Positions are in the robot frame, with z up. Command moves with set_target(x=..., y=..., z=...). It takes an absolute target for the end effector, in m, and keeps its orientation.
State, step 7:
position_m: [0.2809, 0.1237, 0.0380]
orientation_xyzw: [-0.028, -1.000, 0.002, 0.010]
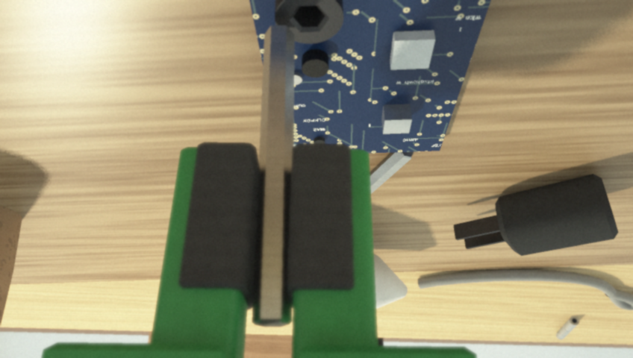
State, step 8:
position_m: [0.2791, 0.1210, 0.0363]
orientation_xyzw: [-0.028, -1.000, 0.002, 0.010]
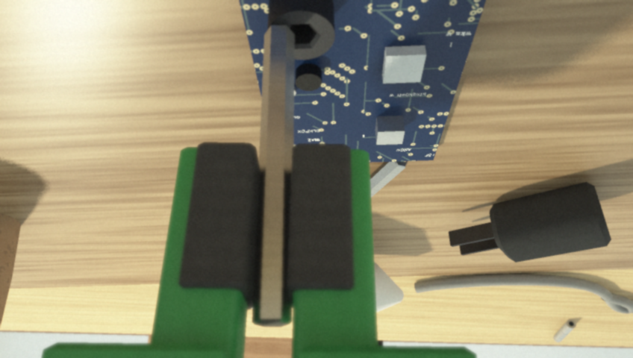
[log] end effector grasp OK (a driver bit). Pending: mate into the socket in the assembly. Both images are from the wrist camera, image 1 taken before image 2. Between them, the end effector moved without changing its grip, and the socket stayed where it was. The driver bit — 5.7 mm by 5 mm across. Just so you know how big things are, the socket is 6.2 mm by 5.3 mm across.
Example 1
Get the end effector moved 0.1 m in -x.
set_target(x=0.1791, y=0.1210, z=0.0363)

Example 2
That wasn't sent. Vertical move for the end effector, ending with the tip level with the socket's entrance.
set_target(x=0.2791, y=0.1210, z=0.0361)

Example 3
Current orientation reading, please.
[-0.028, -1.000, 0.002, 0.010]

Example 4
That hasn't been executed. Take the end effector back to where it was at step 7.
set_target(x=0.2809, y=0.1237, z=0.0380)
